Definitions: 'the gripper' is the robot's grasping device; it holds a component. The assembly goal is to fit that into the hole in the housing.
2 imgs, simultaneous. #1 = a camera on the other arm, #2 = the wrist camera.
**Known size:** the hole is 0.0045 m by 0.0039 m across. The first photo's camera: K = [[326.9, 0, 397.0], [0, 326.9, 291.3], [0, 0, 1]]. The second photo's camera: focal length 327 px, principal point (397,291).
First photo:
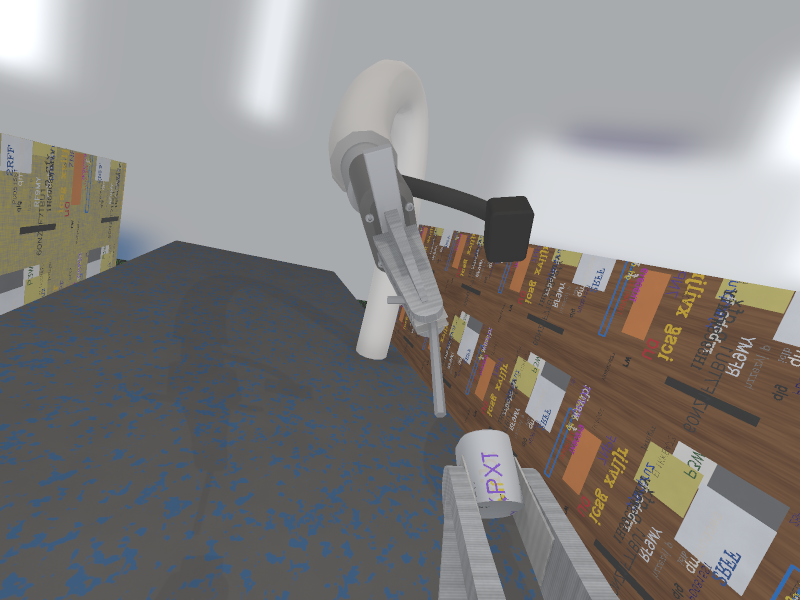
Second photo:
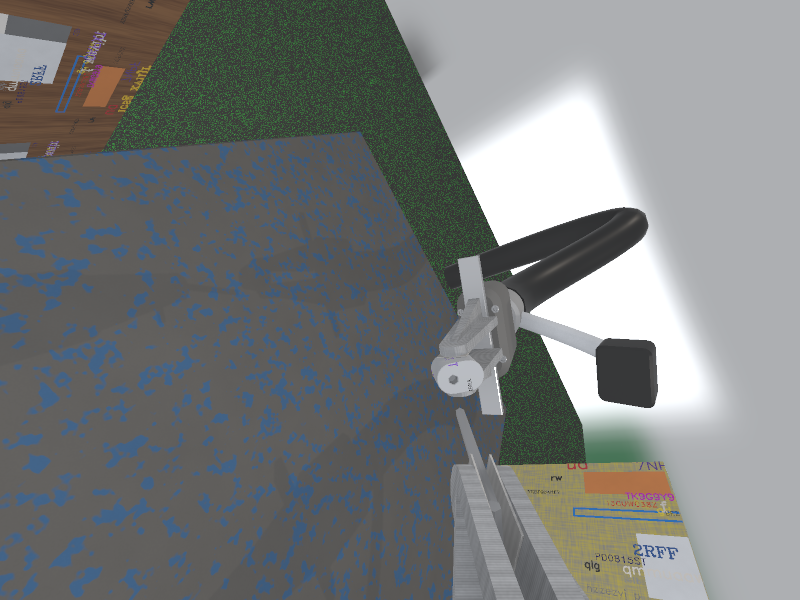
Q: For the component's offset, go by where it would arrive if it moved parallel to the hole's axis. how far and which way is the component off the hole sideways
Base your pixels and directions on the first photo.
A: 10 mm left

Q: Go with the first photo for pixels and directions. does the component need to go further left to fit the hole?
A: no

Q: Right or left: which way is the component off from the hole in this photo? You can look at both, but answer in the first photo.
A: It's off to the left.

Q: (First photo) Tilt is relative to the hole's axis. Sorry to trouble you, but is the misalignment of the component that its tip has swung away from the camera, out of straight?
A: No
